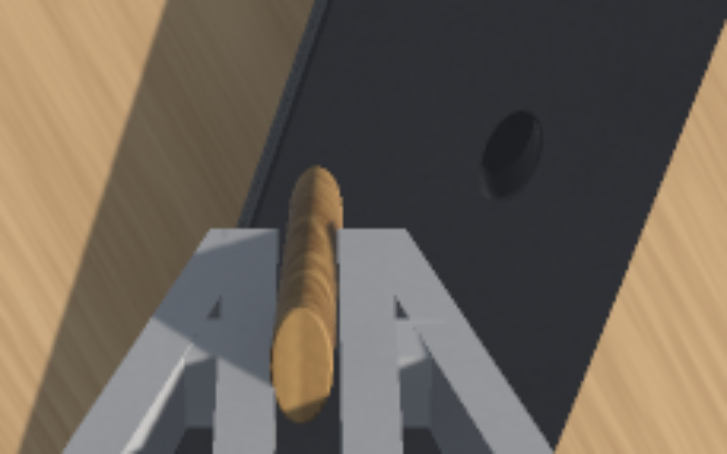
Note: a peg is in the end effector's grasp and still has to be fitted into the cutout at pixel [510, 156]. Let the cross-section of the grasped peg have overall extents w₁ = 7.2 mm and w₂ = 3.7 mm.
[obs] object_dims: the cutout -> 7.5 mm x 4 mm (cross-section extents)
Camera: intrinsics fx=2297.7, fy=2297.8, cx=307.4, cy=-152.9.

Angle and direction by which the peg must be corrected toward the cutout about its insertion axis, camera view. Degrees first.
18° clockwise
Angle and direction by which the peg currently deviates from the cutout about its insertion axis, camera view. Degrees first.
18° counterclockwise
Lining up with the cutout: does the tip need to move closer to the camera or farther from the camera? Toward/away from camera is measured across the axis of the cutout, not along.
Farther
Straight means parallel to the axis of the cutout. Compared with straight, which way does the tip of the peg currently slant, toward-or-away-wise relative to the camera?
Away from the camera
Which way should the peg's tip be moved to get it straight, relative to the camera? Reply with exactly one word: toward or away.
toward
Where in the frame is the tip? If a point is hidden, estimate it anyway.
(316, 215)
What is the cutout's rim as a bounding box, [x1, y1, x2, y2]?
[481, 112, 539, 199]
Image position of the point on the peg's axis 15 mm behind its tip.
(308, 290)
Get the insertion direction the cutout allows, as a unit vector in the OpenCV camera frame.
[0.02, -0.26, 0.97]
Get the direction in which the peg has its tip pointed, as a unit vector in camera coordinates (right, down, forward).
[0.04, -0.16, 0.99]
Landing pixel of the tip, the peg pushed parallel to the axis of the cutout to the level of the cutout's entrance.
(320, 125)
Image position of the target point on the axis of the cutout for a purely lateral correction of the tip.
(525, 249)
